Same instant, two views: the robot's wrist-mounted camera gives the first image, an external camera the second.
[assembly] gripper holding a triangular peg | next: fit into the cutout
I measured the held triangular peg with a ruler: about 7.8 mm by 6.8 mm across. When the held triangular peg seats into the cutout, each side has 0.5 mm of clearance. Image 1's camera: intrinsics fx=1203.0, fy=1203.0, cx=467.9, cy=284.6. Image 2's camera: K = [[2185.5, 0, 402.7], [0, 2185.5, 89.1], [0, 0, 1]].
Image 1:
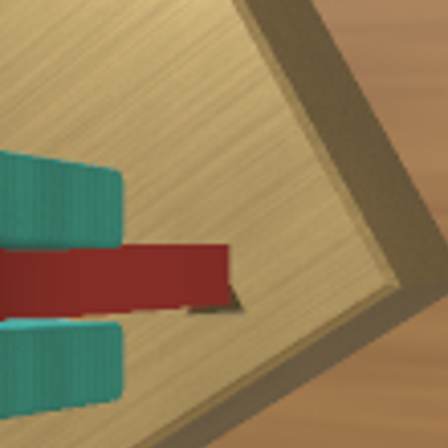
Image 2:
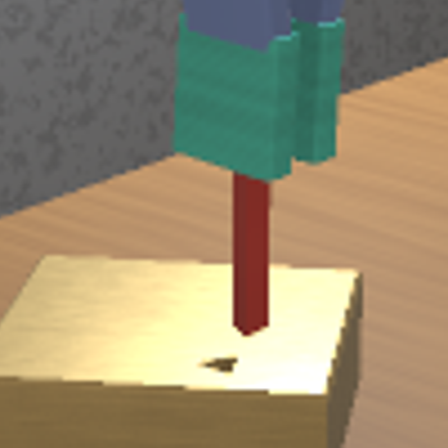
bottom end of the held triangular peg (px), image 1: (214, 274)
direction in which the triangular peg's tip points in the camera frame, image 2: [-0.03, 0.95, 0.30]
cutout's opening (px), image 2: (221, 364)
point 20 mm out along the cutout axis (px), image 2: (220, 278)
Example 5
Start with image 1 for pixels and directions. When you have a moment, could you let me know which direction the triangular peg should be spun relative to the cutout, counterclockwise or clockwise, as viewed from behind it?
Counterclockwise
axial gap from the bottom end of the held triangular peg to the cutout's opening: 8.4 mm
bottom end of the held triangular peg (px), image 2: (249, 329)
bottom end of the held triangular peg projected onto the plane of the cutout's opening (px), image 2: (249, 365)
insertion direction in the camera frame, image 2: [-0.02, 0.95, 0.30]
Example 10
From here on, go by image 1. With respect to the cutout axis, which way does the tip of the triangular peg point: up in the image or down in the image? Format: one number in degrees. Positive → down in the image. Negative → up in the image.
0
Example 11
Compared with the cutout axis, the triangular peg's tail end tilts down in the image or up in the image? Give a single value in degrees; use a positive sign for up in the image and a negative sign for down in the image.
0
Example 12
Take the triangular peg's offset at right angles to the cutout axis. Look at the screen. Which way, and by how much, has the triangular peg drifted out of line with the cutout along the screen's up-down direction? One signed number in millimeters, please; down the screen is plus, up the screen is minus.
-2.9 mm
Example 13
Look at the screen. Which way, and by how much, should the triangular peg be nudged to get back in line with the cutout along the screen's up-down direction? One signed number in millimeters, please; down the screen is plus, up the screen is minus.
+2.9 mm
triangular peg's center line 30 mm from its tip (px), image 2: (249, 198)
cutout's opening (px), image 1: (215, 296)
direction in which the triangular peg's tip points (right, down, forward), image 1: [0.33, -0.03, 0.94]
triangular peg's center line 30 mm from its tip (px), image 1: (67, 280)
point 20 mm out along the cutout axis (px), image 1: (128, 302)
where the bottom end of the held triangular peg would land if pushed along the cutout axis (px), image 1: (247, 273)
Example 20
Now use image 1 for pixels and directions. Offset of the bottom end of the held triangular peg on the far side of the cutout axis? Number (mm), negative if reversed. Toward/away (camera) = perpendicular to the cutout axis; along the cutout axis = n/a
-5.3
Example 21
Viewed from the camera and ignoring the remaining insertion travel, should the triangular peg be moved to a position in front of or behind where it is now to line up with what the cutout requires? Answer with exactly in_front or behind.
behind
